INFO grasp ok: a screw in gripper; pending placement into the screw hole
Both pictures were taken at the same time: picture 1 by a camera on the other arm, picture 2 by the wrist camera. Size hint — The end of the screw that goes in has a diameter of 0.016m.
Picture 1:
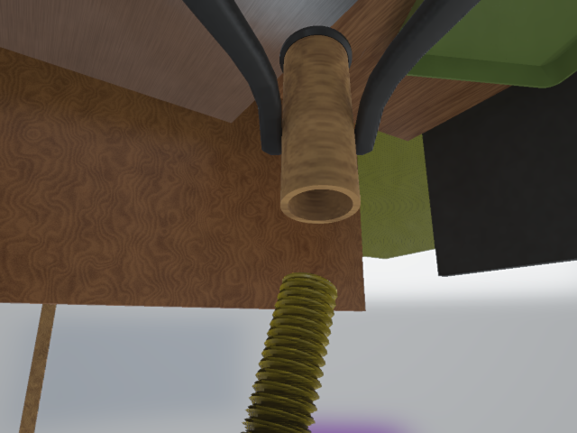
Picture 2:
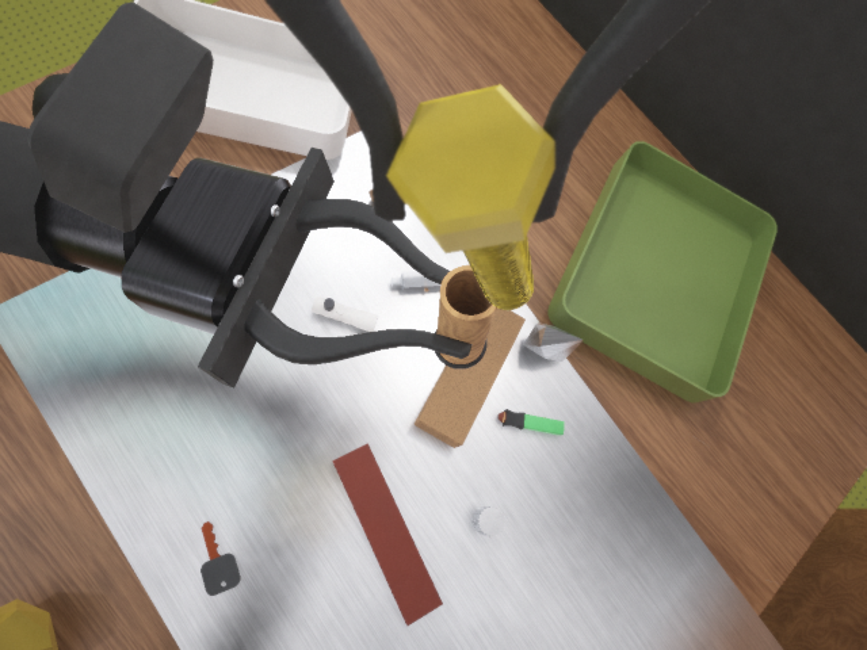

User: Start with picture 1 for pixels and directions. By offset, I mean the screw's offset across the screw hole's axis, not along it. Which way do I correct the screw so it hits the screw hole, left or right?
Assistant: right
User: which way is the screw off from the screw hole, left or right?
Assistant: left
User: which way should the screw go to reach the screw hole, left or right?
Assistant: right
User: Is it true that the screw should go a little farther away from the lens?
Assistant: No
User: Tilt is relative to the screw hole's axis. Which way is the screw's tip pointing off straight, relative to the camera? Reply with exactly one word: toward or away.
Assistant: away
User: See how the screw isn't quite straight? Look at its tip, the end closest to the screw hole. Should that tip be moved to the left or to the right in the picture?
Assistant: Left
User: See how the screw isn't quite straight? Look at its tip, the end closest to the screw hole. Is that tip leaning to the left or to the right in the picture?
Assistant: Right
